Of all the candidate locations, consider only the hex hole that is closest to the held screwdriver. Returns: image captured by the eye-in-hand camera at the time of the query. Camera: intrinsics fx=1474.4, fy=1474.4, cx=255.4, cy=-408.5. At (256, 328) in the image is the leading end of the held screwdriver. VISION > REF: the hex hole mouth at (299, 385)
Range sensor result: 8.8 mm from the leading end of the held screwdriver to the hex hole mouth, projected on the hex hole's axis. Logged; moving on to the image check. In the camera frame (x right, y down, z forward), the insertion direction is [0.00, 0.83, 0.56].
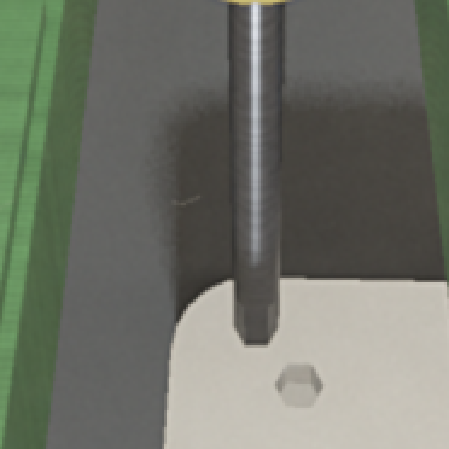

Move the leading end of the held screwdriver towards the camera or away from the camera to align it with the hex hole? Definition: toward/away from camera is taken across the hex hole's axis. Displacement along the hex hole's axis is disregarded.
Towards

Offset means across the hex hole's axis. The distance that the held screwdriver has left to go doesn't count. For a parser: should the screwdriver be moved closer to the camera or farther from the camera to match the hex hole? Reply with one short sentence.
It should be moved closer to the camera.

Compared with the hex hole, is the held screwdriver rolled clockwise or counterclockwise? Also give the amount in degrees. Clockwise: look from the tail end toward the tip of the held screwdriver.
1 degree counterclockwise

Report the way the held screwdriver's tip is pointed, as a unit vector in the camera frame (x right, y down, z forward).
[0.00, 0.83, 0.56]

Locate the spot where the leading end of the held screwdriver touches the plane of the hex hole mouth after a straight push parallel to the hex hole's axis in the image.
(256, 362)

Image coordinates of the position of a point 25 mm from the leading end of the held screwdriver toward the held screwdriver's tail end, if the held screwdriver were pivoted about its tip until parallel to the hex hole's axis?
(256, 220)
